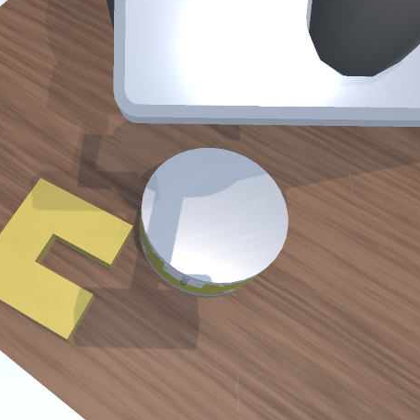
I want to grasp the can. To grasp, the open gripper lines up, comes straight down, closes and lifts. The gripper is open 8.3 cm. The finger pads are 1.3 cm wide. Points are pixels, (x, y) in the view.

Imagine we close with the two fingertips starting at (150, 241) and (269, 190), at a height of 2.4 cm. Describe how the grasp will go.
A finger hits the can on the way in.
